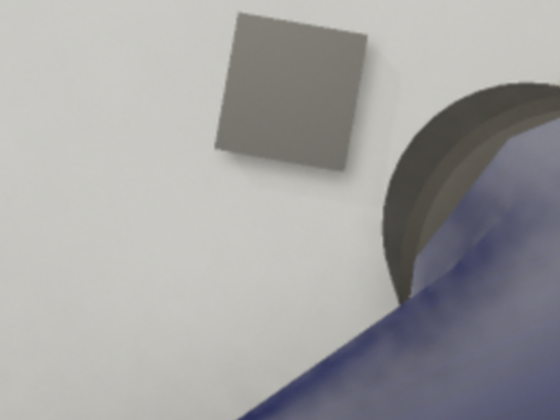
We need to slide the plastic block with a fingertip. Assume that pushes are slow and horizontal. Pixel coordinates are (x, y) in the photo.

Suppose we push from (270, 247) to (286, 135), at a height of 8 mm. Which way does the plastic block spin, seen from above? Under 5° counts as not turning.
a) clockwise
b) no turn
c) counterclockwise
b

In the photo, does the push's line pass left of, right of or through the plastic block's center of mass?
Through it

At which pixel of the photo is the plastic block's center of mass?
(291, 89)

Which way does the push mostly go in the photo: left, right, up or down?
up
